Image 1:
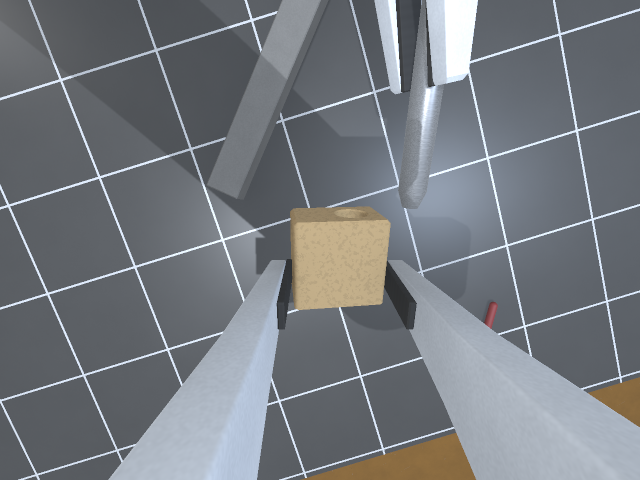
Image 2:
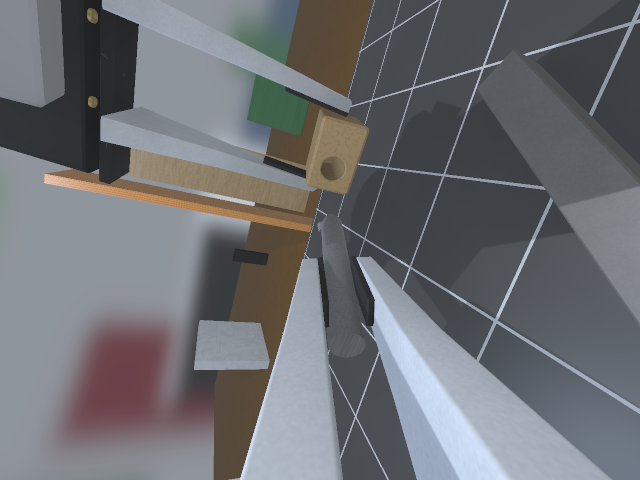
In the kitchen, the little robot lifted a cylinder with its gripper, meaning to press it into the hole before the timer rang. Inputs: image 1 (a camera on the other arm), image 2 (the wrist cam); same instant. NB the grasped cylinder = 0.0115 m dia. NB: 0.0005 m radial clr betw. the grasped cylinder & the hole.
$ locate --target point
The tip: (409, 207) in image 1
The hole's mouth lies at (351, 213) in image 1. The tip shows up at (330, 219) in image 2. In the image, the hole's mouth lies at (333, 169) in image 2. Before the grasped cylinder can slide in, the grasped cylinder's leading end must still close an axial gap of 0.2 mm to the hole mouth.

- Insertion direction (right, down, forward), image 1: [0.00, 0.94, 0.33]
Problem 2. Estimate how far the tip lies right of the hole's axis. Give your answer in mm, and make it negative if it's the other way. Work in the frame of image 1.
23
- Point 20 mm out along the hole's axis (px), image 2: (337, 182)
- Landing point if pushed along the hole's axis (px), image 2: (330, 218)
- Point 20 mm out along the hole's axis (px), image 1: (354, 161)
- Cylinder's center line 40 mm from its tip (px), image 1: (424, 105)
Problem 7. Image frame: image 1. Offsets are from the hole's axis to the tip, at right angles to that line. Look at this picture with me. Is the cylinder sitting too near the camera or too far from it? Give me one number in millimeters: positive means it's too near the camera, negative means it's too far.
-17 mm
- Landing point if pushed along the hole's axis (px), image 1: (409, 207)
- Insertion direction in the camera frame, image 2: [-0.02, -0.50, 0.86]
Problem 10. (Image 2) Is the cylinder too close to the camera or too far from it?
Too far
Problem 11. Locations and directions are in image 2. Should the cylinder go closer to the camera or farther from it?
Closer
